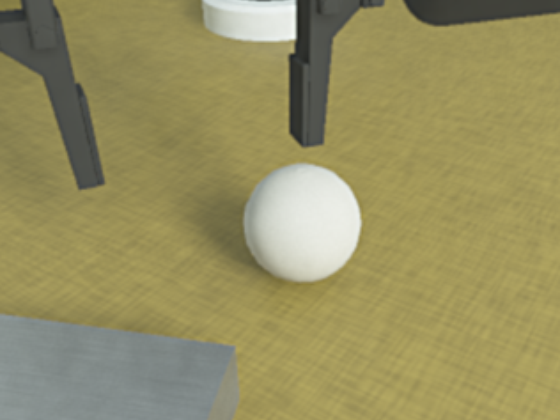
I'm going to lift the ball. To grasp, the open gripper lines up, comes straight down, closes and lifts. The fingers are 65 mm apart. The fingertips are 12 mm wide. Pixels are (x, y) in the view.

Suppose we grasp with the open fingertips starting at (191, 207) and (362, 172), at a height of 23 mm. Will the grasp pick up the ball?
No
